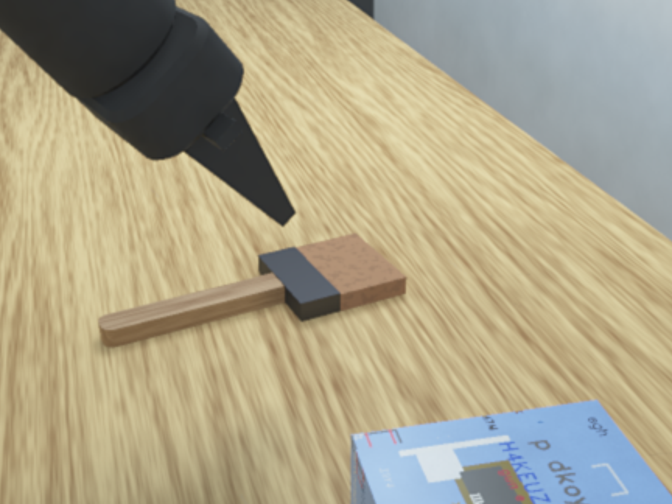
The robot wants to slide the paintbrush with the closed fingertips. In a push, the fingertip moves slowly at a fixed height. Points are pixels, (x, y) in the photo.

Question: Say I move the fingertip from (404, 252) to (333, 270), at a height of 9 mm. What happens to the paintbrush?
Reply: It slides along with almost no turn.
